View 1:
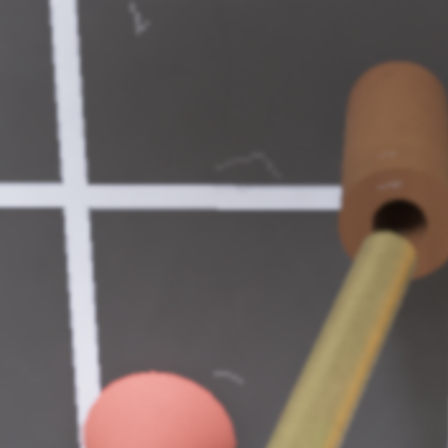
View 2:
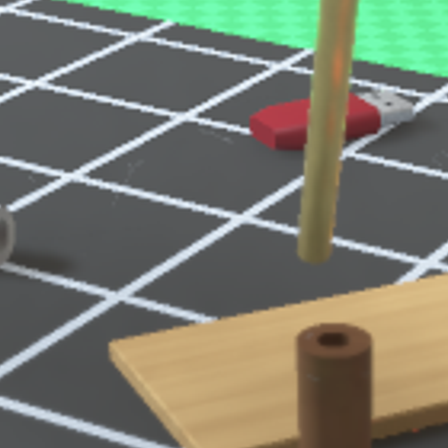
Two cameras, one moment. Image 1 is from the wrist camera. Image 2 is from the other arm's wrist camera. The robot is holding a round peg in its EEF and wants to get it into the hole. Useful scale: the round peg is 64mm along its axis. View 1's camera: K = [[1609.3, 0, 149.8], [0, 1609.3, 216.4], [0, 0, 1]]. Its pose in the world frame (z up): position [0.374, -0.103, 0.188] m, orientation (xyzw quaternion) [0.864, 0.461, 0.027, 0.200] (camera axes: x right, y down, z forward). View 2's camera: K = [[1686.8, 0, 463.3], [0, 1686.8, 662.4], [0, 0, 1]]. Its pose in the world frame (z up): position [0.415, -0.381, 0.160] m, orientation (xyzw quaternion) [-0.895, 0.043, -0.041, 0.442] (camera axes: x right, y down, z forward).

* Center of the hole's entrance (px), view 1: (399, 224)
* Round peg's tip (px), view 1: (389, 255)
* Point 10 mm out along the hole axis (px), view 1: (399, 264)
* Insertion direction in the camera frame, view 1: [0.14, -0.37, 0.92]
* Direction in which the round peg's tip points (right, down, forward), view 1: [0.38, -0.58, 0.72]
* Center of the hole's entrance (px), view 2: (334, 339)
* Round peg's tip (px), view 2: (313, 251)
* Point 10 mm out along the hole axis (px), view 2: (333, 281)
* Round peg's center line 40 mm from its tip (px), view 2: (335, 35)
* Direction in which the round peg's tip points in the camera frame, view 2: [-0.15, 0.52, 0.84]
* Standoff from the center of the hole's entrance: 15 mm
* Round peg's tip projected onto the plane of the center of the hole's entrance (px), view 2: (315, 338)
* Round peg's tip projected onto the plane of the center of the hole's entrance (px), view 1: (389, 197)
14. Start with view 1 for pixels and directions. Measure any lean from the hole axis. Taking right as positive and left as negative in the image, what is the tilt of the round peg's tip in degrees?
15°
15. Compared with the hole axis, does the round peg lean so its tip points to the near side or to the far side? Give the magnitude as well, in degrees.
Near side, 15°
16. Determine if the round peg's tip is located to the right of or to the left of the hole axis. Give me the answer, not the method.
Left
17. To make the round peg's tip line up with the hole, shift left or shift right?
Right
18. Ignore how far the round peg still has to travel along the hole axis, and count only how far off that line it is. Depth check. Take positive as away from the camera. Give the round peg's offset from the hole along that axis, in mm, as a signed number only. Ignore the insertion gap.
-3
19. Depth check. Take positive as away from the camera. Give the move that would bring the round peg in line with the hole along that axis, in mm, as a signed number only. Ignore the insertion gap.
+3
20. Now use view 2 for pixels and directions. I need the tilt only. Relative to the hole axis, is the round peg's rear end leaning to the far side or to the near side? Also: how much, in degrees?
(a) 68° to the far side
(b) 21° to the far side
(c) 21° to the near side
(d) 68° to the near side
c
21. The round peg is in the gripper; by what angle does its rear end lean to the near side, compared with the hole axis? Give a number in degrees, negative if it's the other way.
21
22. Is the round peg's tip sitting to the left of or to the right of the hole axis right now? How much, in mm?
Left, 3 mm
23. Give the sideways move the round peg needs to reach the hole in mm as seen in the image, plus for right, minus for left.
+3 mm
